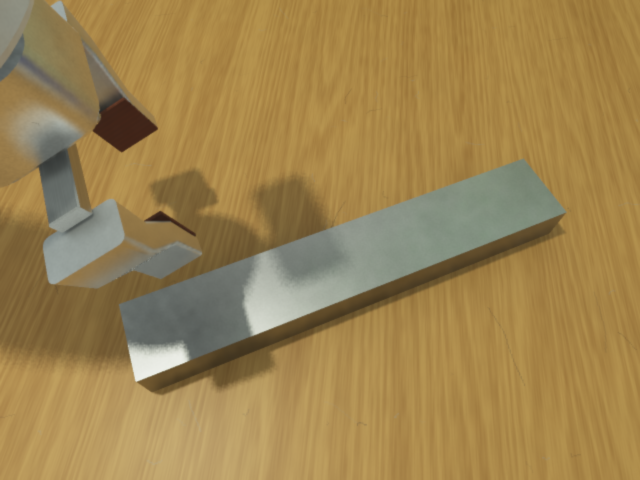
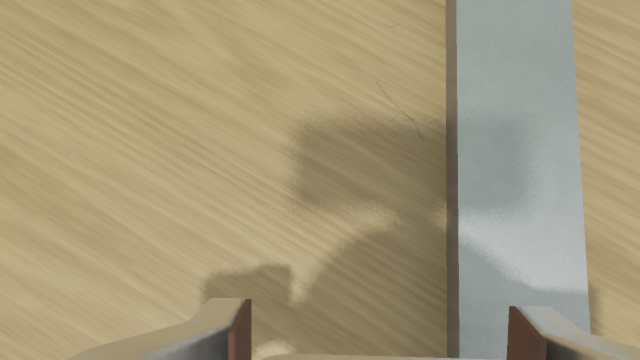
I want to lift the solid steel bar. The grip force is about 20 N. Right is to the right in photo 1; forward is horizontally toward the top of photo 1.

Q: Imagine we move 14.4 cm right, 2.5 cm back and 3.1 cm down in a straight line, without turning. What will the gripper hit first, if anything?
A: Nothing
